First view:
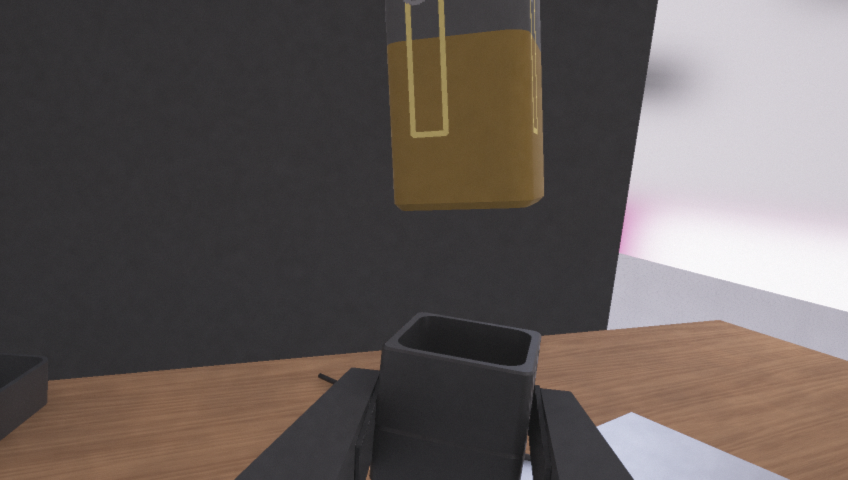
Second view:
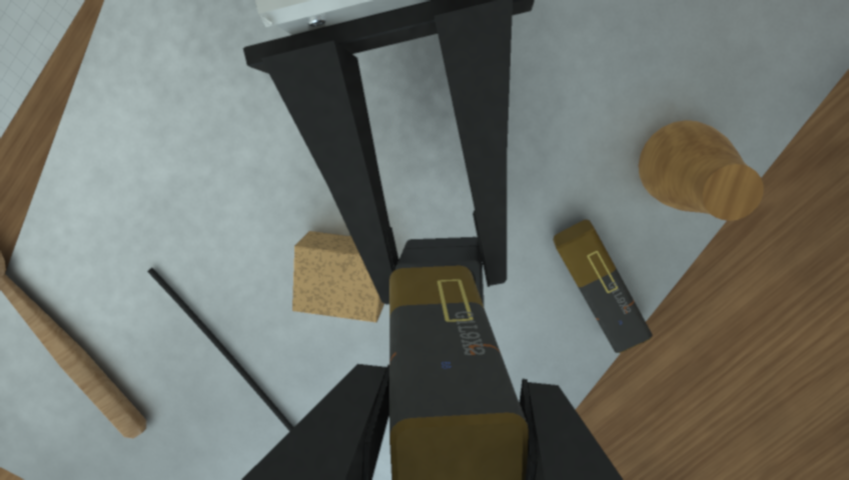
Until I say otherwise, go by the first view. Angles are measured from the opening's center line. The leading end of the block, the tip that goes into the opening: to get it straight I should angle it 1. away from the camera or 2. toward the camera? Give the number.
1
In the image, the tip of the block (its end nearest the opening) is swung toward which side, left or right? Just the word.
right
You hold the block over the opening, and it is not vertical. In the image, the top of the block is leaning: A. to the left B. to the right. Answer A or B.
A
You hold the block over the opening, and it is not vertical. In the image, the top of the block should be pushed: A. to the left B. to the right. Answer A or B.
B
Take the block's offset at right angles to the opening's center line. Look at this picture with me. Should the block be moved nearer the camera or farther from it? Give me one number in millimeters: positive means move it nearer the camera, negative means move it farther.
-9.9 mm
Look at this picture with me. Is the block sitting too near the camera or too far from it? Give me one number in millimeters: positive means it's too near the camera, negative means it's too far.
+9.9 mm
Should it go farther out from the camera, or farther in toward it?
Farther out from the camera, 9.9 mm.
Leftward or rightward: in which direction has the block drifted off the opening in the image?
Leftward
